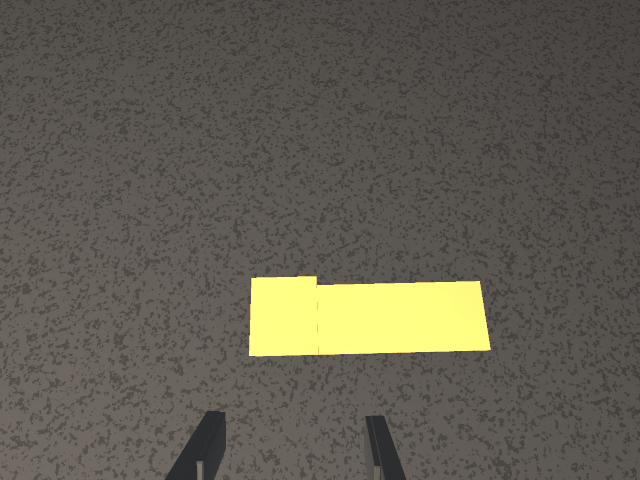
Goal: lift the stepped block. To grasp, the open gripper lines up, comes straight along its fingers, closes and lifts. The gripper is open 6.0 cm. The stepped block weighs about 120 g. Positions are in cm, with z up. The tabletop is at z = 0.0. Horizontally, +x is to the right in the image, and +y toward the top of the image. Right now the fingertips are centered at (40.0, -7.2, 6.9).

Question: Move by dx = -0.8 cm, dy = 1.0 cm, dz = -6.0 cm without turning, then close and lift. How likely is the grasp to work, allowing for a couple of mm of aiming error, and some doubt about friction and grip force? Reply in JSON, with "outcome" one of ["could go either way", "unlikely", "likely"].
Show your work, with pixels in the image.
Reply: Open fingertips: (238, 391) and (338, 394)
Their height above the table: 0.9 cm
Way in: clear.
Between the pads: nothing. They close 1.4 cm to the side of it.
Answer: {"outcome": "unlikely"}

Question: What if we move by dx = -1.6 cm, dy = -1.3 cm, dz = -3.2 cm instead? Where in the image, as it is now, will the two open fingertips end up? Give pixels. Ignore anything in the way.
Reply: (208, 445) and (326, 449)

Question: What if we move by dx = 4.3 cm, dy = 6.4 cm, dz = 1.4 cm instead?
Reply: (325, 278) and (458, 282)

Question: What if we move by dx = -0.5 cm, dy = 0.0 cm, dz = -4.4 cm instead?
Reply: (237, 414) and (346, 417)

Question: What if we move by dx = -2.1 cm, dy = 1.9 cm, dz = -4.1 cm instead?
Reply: (209, 377) and (317, 380)
